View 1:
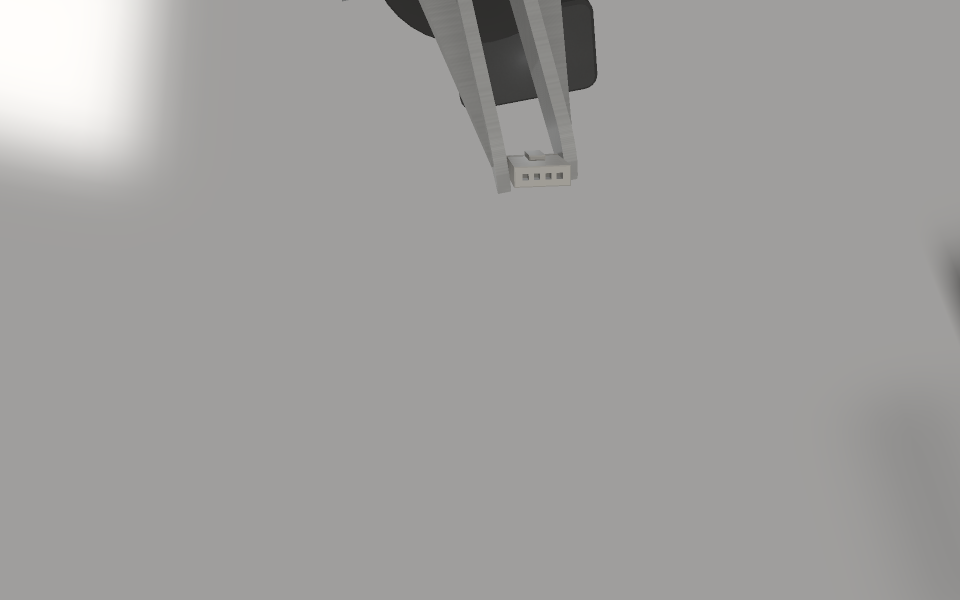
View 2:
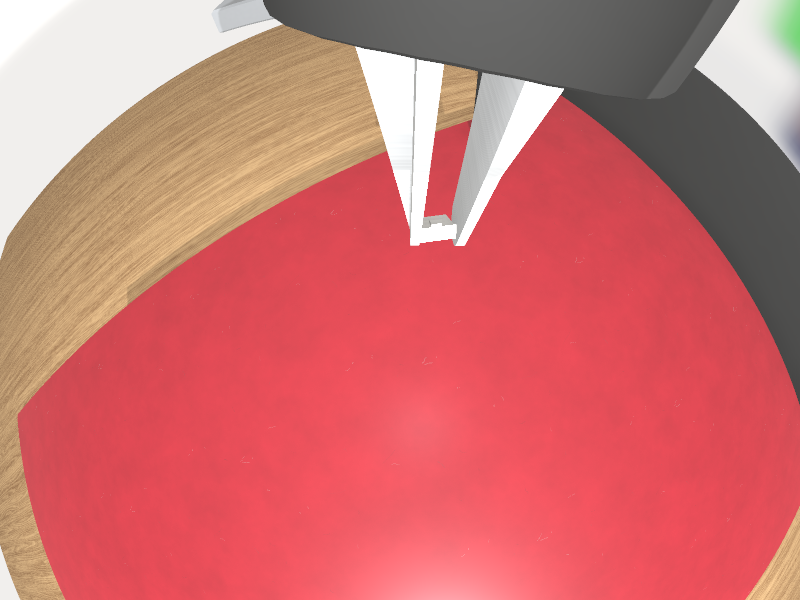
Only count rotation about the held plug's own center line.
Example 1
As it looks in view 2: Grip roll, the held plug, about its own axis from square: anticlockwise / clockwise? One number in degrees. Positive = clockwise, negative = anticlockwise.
-8.5
